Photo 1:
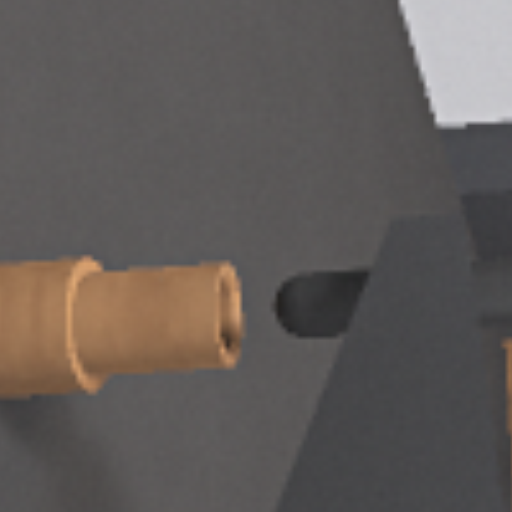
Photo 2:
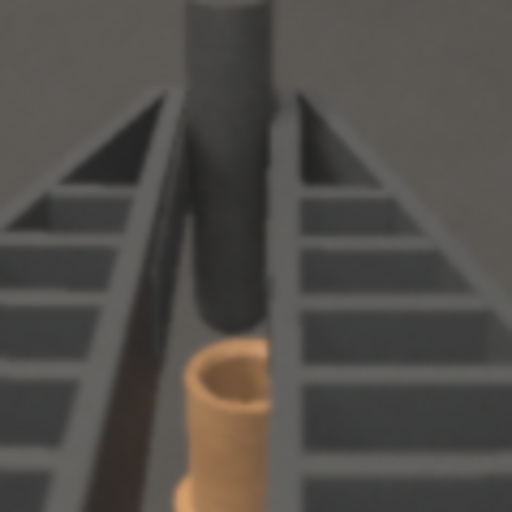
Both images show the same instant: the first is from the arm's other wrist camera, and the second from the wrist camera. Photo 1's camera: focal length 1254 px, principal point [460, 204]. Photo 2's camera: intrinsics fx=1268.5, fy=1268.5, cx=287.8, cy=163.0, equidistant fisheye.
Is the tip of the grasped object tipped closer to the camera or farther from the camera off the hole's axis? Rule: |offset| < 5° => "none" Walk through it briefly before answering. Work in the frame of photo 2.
If it were straight, the grasped object would be seen about 56° from end-on
It's seen about 56° from end-on
Its rear end leans 56 - 56 = 0°
So: none
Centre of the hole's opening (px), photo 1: [229, 315]
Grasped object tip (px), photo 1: [275, 307]
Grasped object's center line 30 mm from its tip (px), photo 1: [502, 292]
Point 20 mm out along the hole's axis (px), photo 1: [377, 305]
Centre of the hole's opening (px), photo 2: [247, 374]
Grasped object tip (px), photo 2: [233, 328]
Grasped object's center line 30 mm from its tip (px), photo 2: [229, 72]
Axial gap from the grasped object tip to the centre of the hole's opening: 6.7 mm
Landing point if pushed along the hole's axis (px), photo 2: [234, 378]
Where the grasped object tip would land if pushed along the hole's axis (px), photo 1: [226, 311]
